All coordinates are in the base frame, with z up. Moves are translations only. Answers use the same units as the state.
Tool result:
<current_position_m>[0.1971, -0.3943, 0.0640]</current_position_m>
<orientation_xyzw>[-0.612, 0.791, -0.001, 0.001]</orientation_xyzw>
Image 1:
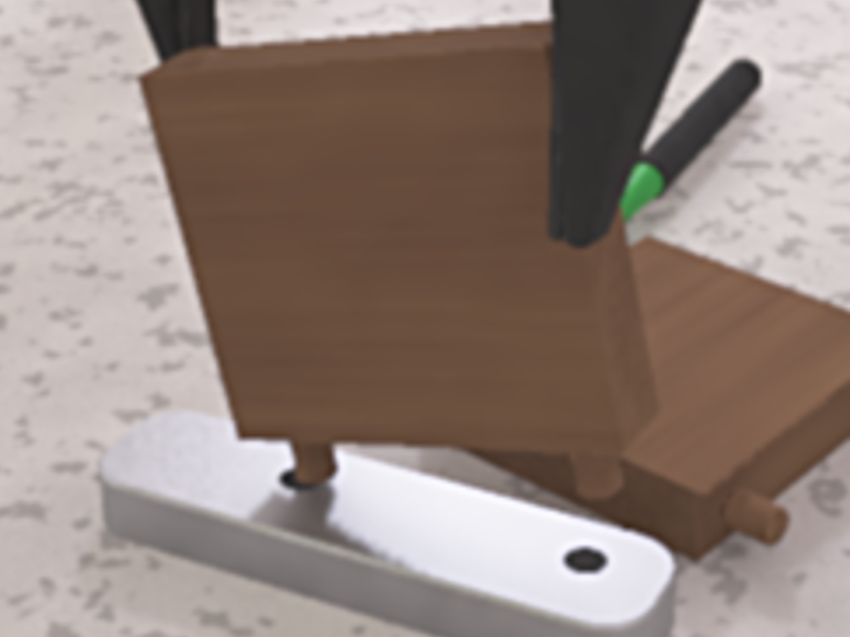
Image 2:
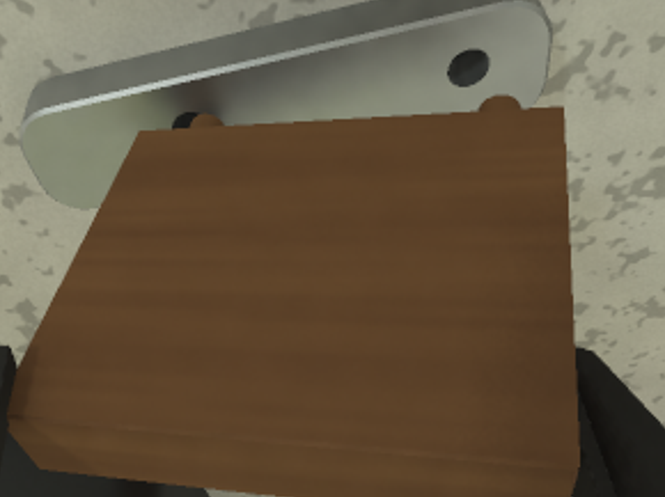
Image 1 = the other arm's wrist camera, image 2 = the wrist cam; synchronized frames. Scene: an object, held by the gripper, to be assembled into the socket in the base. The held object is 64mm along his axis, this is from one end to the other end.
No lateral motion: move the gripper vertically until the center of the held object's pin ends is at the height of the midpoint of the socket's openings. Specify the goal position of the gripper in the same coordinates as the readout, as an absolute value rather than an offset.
[0.1971, -0.3943, 0.0572]
